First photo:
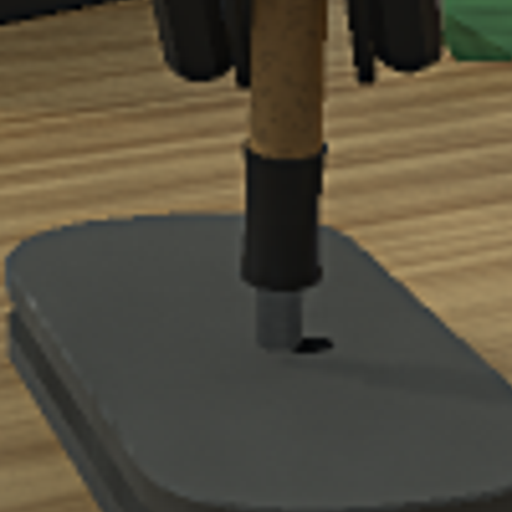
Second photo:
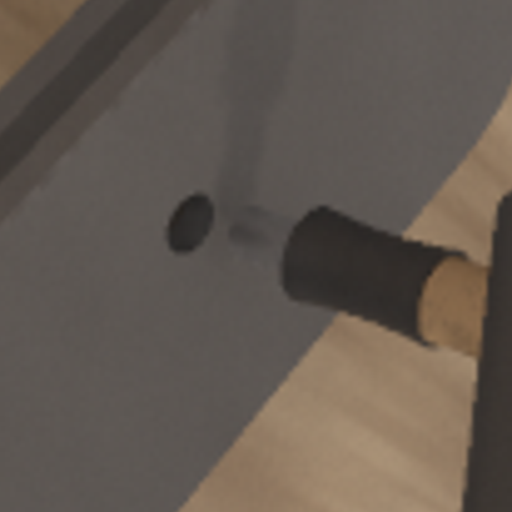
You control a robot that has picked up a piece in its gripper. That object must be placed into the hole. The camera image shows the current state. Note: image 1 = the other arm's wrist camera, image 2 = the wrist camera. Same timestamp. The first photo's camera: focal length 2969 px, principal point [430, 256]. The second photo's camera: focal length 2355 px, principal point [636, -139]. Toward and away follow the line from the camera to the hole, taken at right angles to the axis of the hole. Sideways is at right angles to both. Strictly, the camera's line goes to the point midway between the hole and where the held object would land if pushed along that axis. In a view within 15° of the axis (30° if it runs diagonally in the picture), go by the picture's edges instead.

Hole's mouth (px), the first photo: [308, 344]
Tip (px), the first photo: [278, 341]
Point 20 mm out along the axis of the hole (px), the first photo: [308, 128]
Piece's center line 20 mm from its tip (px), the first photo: [285, 130]
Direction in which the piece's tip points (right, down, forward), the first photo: [-0.05, 0.92, 0.39]
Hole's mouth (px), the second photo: [190, 224]
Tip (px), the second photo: [245, 231]
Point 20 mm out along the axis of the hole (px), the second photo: [388, 325]
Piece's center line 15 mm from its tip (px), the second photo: [404, 285]
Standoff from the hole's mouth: 1.5 mm
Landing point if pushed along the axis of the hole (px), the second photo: [231, 224]
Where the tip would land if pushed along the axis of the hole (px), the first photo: [278, 357]

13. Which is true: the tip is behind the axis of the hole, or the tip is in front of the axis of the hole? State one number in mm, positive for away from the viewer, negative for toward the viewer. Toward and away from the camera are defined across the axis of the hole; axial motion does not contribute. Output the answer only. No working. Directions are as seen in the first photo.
-3.6

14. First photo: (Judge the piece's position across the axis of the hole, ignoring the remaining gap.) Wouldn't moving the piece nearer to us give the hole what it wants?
No

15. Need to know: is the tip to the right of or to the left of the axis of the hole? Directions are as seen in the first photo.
Left

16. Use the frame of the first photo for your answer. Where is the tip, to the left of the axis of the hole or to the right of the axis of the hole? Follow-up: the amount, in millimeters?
2.7 mm left

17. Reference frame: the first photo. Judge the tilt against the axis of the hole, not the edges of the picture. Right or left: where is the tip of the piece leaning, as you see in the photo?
left

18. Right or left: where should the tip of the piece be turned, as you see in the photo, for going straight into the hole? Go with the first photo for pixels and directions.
right

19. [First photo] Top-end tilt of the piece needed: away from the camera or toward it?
The top end needs tilting 6° away from the camera.

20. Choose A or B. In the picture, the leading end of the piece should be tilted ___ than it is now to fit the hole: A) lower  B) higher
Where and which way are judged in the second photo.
B
